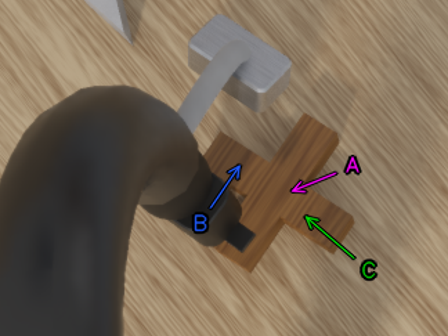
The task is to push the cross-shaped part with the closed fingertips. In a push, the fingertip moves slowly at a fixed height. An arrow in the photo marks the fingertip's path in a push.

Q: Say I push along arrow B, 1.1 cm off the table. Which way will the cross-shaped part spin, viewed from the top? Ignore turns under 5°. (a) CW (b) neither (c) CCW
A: a
